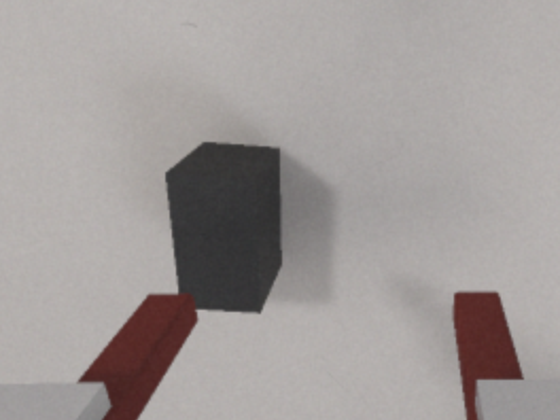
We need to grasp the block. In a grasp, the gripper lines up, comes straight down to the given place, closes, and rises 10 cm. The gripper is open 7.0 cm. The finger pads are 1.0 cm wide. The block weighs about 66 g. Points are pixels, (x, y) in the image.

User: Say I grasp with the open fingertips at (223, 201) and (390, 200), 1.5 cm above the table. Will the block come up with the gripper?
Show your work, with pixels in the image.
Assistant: Way in: a finger hits the block at (173, 234).
Answer: No.
